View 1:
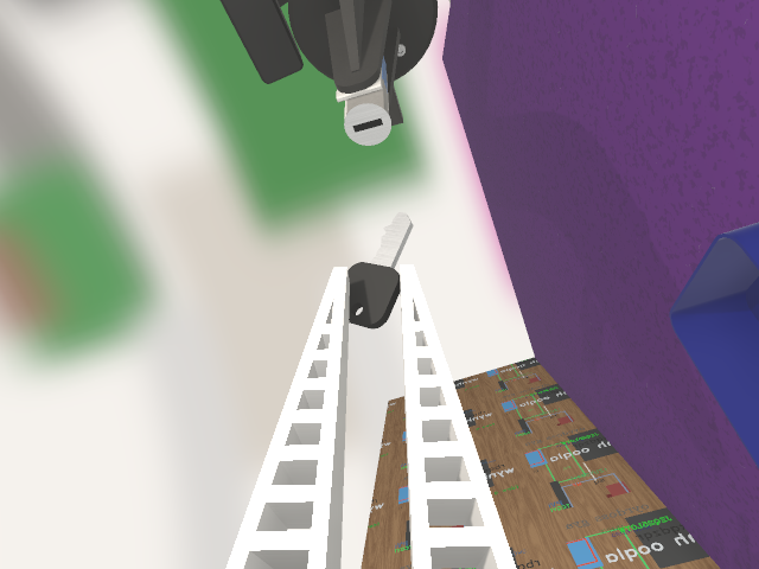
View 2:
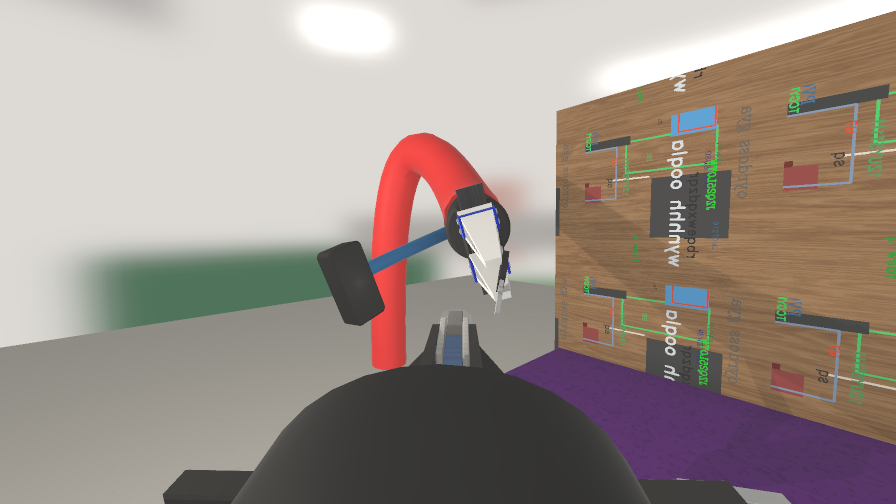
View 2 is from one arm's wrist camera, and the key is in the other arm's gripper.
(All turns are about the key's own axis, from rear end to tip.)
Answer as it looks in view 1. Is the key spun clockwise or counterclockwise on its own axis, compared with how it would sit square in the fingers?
Counterclockwise
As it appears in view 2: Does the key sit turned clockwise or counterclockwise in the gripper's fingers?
Clockwise
